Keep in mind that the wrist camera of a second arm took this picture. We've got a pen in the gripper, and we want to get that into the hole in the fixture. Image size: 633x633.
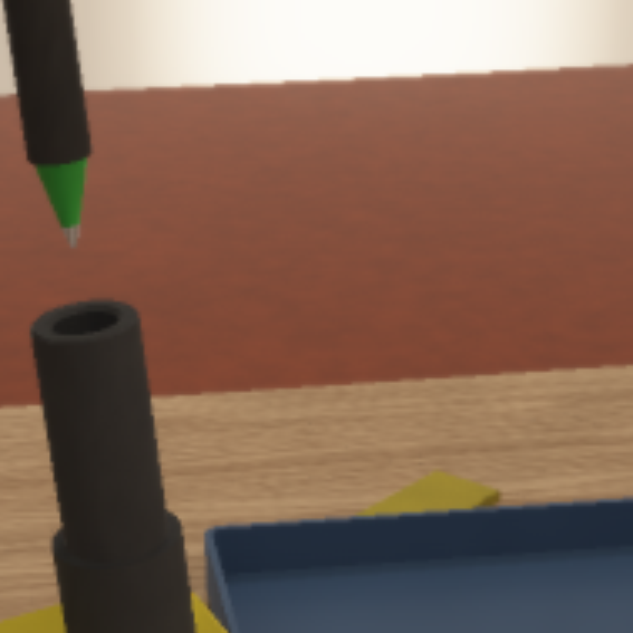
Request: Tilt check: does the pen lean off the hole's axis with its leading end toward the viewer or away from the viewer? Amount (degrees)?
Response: 0°
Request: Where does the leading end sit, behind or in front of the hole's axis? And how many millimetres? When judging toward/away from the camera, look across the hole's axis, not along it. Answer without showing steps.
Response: 0.1 mm in front
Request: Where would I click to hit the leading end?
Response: [73, 246]
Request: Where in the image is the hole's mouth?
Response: [84, 319]
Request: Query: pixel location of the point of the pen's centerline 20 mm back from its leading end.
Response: [53, 112]
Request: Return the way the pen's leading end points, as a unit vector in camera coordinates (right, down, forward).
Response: [0.12, 0.93, 0.33]
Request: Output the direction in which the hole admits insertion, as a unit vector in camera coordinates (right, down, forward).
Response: [0.12, 0.93, 0.34]
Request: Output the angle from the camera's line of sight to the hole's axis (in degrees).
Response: 69
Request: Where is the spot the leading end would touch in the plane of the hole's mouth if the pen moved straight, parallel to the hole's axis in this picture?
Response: [84, 319]
